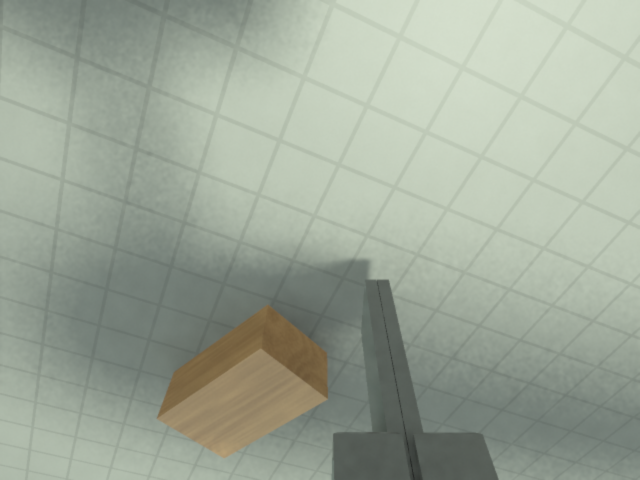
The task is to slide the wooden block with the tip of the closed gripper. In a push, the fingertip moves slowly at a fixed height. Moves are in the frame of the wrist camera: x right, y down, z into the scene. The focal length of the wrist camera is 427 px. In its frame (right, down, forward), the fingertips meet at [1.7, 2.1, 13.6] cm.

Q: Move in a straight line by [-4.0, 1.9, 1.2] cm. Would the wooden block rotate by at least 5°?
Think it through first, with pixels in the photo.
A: The push goes from [374, 305] to [254, 354].
In the photo, it goes mostly left.
The center of mass is at [245, 384].
The push's line passes above the center of mass.
Pushing left, above the center of mass, turns it counterclockwise.
Answer: Yes
